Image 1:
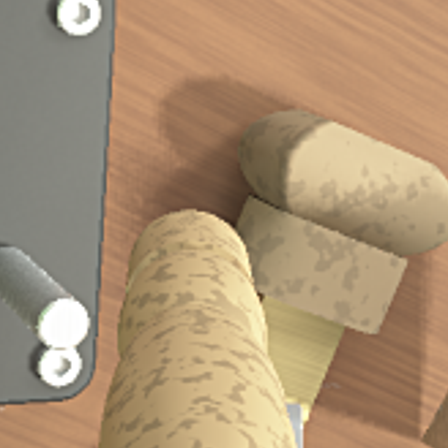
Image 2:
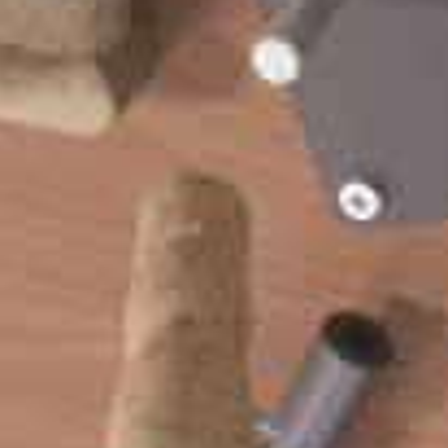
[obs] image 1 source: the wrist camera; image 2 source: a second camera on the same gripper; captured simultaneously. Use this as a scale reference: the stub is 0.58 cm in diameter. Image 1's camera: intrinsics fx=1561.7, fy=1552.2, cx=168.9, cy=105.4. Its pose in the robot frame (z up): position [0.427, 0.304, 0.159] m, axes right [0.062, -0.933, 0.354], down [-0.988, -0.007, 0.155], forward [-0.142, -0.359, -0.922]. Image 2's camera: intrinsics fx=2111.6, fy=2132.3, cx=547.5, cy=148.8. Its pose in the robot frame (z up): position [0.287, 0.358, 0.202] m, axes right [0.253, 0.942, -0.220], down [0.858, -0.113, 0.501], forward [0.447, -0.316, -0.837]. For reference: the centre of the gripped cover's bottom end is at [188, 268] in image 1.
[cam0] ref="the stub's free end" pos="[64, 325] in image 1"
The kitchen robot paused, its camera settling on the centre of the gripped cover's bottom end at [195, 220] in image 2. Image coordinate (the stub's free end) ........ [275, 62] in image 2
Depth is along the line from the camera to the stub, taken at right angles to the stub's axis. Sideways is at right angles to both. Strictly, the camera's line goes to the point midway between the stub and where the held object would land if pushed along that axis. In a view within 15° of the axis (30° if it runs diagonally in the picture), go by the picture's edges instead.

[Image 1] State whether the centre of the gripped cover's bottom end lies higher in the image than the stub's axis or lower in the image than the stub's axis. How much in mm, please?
9.7 mm higher

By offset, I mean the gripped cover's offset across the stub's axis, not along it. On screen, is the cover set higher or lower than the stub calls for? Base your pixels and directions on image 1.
higher

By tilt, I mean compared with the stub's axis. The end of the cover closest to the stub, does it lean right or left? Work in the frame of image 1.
It leans right.

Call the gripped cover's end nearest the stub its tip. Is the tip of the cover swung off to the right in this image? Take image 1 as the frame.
Yes.

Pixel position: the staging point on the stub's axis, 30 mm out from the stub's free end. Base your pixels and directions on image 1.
[160, 419]

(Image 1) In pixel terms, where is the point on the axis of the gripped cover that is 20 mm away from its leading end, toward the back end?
[191, 326]

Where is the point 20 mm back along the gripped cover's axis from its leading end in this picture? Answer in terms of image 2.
[190, 309]

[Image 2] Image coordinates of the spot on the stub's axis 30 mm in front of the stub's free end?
[178, 201]

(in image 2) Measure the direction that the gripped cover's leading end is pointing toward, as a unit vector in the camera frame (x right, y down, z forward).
[-0.13, -0.42, 0.90]

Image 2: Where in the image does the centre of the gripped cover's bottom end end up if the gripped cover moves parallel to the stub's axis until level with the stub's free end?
[243, 148]

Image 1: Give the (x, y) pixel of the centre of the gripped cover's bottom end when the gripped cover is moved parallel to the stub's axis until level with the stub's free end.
[135, 232]

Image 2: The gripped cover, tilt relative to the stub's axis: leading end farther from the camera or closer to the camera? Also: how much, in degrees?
16° farther
